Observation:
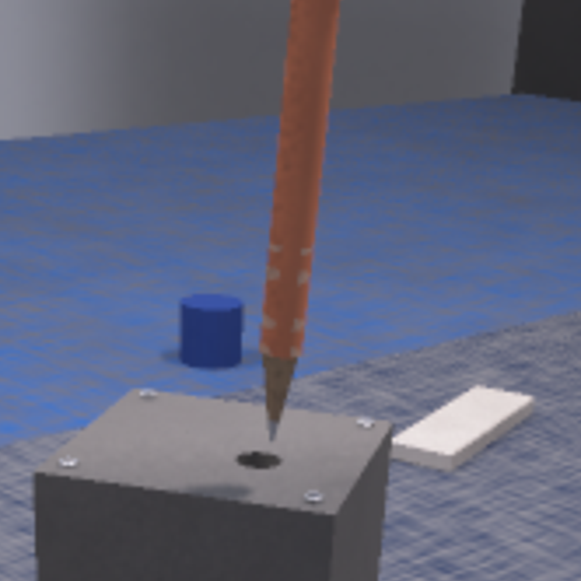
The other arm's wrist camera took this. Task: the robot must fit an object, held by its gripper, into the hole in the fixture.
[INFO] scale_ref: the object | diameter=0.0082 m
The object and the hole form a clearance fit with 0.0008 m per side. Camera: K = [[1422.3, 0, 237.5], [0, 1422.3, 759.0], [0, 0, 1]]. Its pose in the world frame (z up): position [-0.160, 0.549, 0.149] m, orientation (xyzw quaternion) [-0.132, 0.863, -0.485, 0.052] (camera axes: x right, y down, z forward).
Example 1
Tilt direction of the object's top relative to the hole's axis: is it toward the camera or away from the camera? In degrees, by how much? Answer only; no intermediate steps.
2 degrees away
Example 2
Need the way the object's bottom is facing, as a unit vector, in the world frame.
[0.04, 0.04, -1.00]
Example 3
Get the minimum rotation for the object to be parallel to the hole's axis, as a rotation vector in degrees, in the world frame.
[-2, 2, 0]
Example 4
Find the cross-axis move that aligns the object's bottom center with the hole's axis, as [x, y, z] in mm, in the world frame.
[6.0, -14.2, 0.0]
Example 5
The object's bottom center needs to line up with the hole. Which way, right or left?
left
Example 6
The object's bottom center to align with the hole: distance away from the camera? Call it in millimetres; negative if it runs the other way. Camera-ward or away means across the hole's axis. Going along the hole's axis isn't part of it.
15.2
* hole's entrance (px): x=259, y=460
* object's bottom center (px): x=271, y=441
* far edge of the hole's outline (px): x=259, y=452
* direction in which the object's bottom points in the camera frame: [-0.09, 0.86, 0.50]
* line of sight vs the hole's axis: 70 degrees
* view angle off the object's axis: 73 degrees
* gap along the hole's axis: 9.4 mm
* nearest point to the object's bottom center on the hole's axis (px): x=261, y=415
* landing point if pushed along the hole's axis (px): x=269, y=487
